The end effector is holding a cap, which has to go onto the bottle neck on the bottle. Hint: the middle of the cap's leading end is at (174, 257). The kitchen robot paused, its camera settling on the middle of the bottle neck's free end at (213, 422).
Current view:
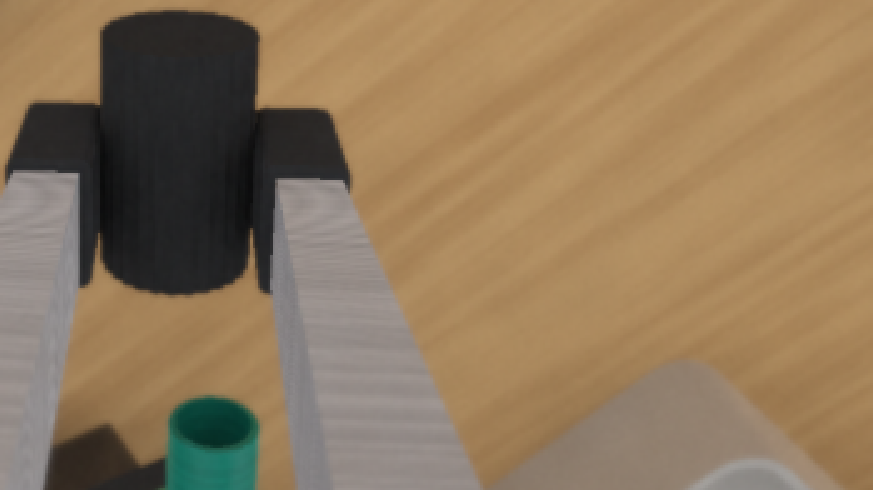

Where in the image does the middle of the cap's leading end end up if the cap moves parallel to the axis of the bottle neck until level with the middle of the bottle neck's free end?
(170, 417)
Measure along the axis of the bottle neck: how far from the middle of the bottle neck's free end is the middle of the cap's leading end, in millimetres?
20.9 mm
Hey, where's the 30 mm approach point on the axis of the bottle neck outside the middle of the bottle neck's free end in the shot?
(222, 185)
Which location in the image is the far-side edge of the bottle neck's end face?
(213, 394)
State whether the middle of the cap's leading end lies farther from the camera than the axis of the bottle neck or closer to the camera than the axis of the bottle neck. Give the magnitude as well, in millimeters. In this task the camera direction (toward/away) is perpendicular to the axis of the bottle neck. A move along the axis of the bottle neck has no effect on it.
0.4 mm farther
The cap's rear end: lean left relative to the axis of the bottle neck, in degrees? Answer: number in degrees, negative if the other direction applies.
0
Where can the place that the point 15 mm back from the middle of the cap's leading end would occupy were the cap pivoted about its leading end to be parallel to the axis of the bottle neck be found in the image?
(177, 130)
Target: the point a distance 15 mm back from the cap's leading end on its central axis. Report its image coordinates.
(177, 130)
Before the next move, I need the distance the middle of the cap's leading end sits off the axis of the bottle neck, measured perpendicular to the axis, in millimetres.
4.9
